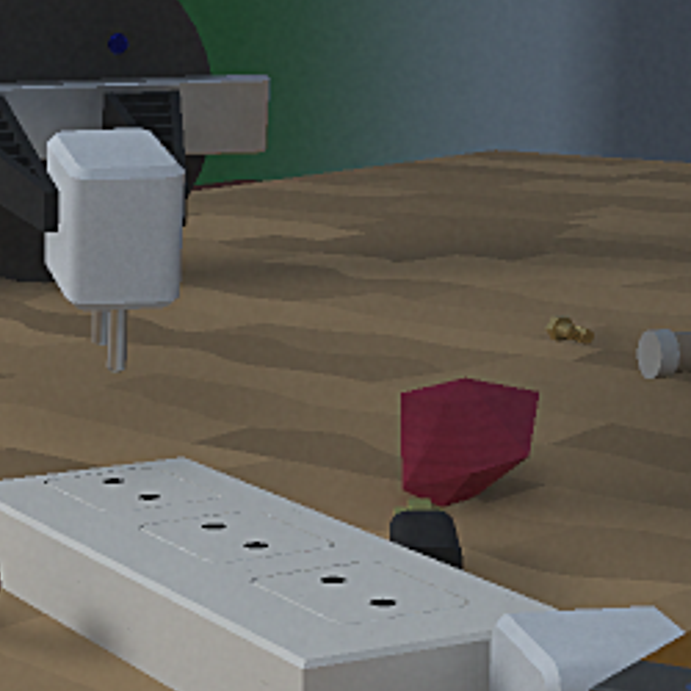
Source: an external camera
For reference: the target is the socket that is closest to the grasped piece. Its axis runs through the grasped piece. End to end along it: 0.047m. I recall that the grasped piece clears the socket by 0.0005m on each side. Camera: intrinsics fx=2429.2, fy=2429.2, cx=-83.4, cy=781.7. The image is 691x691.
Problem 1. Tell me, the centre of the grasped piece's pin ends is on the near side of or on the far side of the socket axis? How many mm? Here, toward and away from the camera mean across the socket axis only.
Unclear from this view: somewhere between 14 mm to the near side and 2 mm to the near side. A closer look or another angle would help.

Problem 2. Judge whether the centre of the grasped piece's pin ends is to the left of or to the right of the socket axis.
left

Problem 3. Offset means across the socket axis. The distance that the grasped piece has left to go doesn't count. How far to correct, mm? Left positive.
-5 mm

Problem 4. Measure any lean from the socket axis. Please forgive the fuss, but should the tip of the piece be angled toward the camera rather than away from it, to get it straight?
Yes

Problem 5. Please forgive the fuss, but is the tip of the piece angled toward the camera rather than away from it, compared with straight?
No

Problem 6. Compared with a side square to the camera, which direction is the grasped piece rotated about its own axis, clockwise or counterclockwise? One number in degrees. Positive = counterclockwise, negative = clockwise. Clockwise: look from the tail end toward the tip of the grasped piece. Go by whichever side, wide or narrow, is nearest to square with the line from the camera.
+11

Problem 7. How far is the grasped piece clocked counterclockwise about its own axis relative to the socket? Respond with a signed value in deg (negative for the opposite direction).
-15

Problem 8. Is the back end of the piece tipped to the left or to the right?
right
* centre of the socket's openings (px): (131, 489)
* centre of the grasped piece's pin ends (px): (108, 356)
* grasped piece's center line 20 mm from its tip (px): (111, 269)
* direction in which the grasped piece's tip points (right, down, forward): [0.01, 0.88, 0.47]
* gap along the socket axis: 33 mm
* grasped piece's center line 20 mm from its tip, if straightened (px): (107, 267)
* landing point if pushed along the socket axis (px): (110, 496)
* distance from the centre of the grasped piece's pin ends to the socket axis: 8 mm
